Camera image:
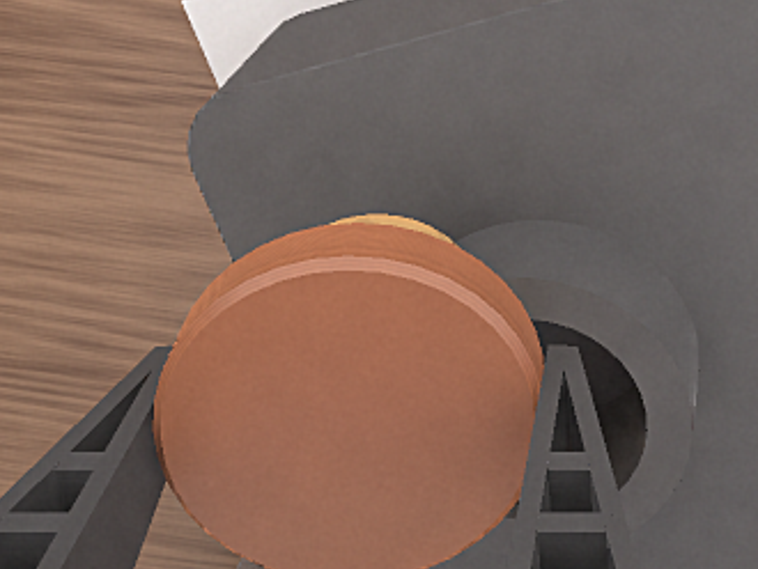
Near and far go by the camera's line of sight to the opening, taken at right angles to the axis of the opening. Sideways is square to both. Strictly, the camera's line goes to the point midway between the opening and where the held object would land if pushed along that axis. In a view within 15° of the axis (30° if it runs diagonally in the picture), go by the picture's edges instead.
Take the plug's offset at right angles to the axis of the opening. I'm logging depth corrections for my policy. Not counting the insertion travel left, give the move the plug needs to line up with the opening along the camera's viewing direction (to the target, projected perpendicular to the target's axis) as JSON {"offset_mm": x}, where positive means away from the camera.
{"offset_mm": 9.9}
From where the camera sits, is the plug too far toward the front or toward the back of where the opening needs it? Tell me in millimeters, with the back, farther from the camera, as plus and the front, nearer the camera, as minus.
-9.9 mm
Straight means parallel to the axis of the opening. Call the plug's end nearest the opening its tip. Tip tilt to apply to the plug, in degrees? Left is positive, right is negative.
-8°
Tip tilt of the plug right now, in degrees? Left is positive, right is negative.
+8°
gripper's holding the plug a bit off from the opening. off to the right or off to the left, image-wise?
to the left
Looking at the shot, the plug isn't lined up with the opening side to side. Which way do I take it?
Right
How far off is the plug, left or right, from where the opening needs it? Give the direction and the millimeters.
21.8 mm left
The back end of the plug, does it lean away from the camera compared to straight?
No
